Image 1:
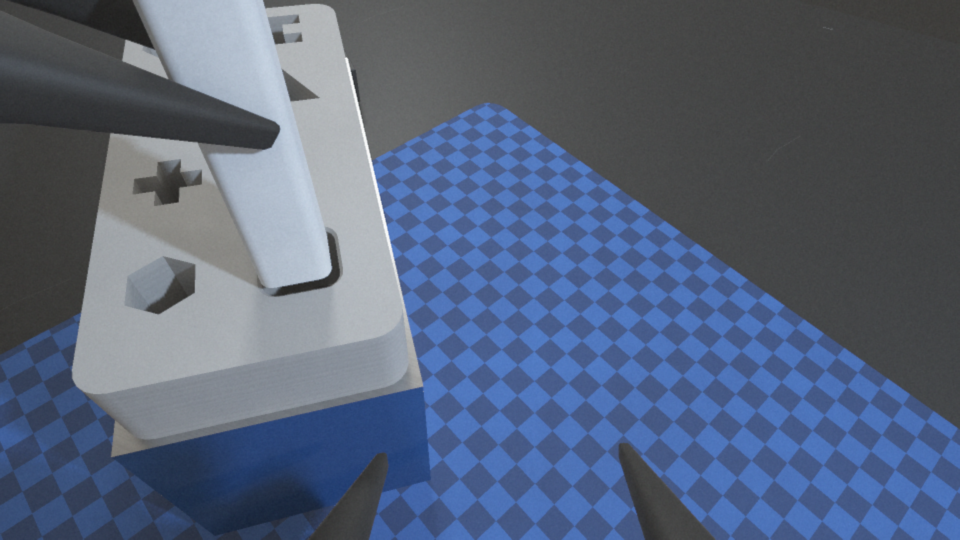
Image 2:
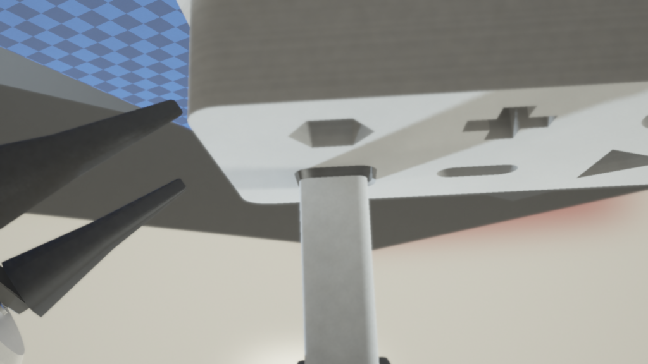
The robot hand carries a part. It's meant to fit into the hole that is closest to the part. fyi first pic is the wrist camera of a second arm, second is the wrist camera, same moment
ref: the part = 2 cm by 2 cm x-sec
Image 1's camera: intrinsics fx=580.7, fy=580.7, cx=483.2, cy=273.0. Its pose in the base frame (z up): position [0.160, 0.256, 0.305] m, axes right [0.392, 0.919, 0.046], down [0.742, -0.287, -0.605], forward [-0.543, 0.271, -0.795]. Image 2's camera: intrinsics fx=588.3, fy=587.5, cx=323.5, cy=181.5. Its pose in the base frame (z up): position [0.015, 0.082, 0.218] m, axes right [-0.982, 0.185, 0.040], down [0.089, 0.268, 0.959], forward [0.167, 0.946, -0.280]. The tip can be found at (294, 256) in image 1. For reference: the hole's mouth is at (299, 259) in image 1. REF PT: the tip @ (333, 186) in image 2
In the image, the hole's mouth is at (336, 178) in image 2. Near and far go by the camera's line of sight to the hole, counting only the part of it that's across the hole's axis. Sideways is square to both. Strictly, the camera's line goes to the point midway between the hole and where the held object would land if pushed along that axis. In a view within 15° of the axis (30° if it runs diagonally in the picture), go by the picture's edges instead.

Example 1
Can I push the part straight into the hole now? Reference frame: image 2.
Yes. It's lined up and straight, so guide it straight in.
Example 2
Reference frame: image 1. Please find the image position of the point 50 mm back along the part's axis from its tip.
(245, 118)
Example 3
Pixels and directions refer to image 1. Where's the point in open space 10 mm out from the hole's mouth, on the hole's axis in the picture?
(291, 238)
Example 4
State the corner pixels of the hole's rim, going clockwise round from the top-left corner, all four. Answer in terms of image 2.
(296, 169), (373, 165), (371, 186), (302, 190)
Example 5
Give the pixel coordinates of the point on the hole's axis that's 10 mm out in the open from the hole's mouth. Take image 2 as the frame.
(337, 210)
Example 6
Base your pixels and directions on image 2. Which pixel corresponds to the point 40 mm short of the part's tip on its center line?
(340, 320)
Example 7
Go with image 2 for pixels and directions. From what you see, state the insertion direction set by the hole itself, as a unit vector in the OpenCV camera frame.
[-0.04, -0.96, 0.28]
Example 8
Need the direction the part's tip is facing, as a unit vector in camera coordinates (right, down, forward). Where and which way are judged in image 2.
[-0.04, -0.96, 0.29]
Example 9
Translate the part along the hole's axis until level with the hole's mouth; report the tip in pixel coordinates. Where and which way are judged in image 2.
(333, 177)
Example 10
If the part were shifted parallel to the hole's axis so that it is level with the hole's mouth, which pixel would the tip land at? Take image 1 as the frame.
(296, 262)
